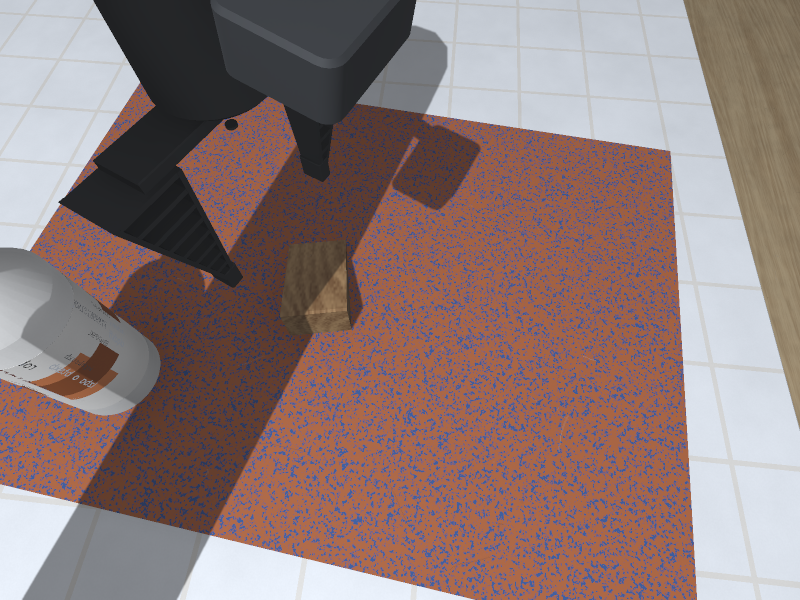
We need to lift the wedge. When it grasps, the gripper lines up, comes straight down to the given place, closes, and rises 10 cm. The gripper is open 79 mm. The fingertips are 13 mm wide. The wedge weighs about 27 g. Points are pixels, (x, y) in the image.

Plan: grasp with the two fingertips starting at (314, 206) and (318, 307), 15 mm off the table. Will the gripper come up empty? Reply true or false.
true
